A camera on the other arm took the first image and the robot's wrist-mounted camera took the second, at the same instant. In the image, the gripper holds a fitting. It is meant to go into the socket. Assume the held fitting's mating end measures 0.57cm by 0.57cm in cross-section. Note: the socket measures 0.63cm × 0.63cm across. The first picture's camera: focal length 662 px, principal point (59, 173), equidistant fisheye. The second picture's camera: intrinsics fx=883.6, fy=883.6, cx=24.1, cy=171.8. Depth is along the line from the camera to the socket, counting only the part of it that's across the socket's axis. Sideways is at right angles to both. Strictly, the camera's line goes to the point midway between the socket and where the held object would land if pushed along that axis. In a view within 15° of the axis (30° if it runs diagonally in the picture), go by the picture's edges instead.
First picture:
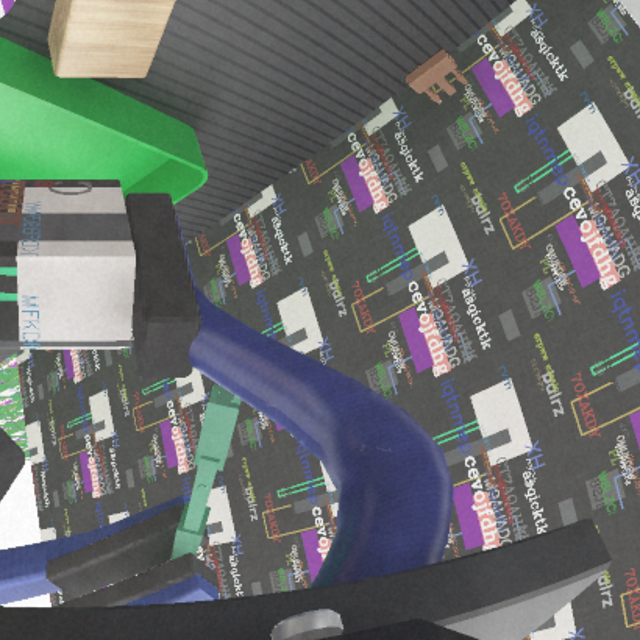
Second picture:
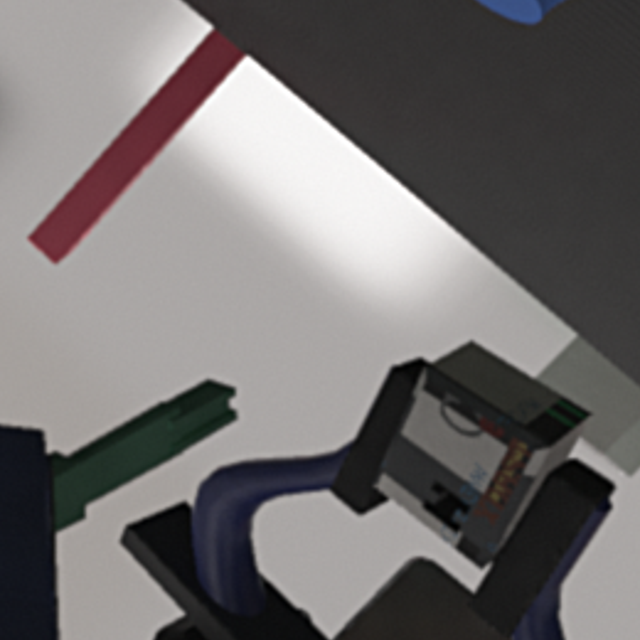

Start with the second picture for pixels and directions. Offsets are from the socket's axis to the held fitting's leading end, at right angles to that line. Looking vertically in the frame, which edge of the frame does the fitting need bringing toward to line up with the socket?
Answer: The bottom edge

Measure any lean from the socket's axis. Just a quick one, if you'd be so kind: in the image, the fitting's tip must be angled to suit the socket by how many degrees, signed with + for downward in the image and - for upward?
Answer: +2°

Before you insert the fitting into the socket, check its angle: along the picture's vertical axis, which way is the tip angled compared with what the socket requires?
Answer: Up

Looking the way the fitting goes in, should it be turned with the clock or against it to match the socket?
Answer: With it

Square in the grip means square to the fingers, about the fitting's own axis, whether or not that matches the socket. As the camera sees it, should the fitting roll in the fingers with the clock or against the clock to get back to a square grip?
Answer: with the clock

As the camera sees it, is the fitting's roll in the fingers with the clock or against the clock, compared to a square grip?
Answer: against the clock

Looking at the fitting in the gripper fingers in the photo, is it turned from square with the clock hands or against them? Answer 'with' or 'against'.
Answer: against

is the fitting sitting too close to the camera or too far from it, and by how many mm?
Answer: too far from the camera, 8.5 mm
